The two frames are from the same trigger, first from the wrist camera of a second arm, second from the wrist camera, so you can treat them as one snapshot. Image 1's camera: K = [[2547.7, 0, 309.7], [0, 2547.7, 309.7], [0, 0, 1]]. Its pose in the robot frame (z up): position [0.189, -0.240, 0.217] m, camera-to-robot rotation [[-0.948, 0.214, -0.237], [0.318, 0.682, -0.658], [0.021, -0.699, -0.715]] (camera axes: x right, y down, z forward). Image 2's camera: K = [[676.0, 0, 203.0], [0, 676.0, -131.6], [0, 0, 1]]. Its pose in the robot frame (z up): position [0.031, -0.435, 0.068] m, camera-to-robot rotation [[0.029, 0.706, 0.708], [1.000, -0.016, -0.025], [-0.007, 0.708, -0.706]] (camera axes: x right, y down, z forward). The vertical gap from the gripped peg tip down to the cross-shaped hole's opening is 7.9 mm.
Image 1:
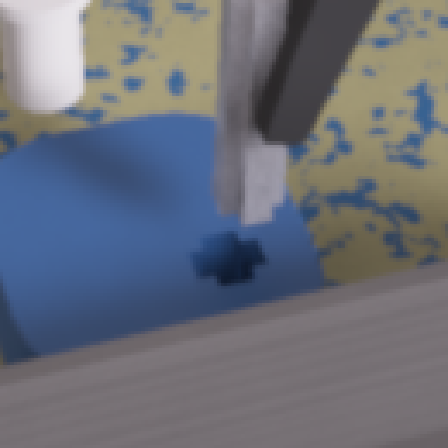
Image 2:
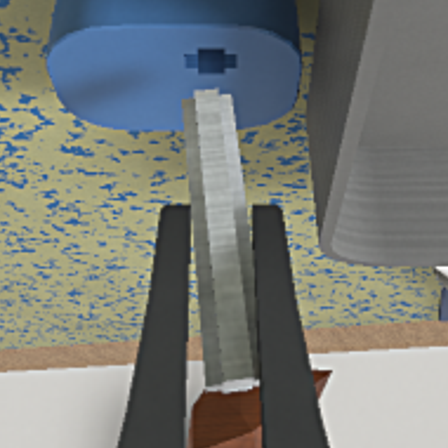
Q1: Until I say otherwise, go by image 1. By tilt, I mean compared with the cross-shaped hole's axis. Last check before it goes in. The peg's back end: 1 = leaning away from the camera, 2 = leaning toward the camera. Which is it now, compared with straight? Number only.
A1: 2
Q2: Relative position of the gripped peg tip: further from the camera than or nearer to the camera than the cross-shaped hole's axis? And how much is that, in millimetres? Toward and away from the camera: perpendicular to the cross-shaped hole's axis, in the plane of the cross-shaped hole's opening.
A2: 1 mm further
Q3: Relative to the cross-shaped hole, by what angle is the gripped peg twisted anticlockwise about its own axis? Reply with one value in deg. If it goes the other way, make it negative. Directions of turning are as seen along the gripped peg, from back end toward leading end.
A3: 0
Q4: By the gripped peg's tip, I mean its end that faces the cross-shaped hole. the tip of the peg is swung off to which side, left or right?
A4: left
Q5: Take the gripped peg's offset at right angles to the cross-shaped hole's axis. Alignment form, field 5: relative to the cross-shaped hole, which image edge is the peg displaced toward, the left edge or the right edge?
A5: Right edge
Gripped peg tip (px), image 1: (247, 199)
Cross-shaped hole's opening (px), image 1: (227, 258)
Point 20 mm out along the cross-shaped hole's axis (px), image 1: (227, 125)
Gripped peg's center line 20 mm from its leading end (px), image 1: (255, 74)
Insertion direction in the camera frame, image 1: [-0.02, 0.70, 0.71]
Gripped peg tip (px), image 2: (206, 101)
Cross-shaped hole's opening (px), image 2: (211, 61)
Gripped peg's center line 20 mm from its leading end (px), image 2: (223, 251)
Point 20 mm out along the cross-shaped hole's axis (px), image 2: (211, 194)
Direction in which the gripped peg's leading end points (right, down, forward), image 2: [-0.10, -0.70, 0.71]
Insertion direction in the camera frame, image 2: [0.01, -0.71, 0.71]
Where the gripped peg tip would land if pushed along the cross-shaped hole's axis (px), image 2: (206, 53)
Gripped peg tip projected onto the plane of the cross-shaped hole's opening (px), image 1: (247, 249)
